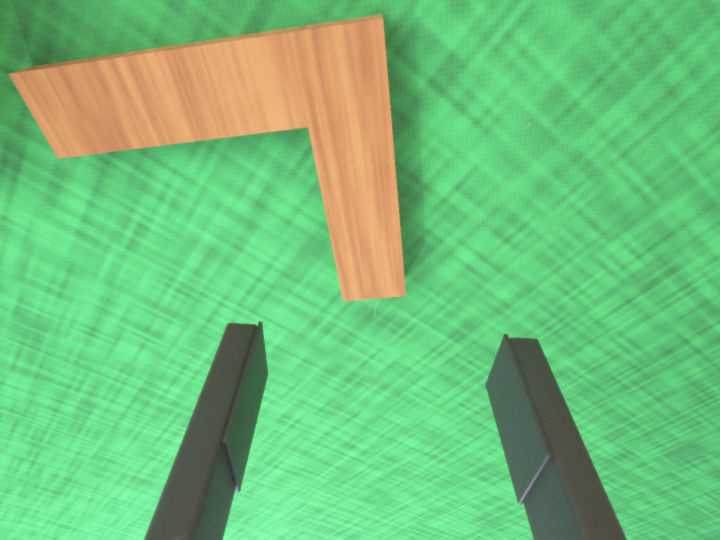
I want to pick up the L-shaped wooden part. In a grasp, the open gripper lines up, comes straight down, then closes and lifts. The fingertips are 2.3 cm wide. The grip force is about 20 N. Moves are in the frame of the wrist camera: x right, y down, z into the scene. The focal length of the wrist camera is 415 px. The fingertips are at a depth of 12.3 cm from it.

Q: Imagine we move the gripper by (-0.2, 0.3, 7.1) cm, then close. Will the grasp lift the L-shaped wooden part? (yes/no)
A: no

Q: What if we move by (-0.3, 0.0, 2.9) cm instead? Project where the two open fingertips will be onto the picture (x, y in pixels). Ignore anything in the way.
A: (275, 333) and (461, 343)

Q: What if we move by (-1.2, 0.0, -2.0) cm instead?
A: (198, 364) and (471, 377)
